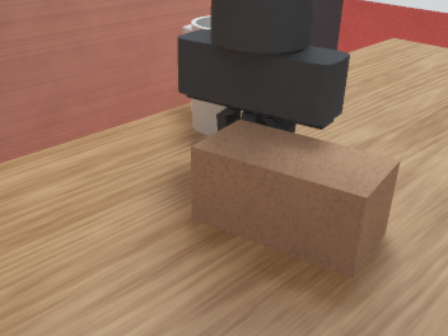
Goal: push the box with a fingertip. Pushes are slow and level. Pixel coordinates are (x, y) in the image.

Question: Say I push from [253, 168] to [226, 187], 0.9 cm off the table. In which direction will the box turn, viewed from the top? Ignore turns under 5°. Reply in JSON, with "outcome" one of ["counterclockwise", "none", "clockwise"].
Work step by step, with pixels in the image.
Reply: In the image, it goes mostly left.
The center of mass is at [290, 190]. Projected to the push's height, it's at [288, 214].
The push's line passes above the center of mass.
Pushing left, above the center of mass, turns it counterclockwise.
Answer: {"outcome": "counterclockwise"}
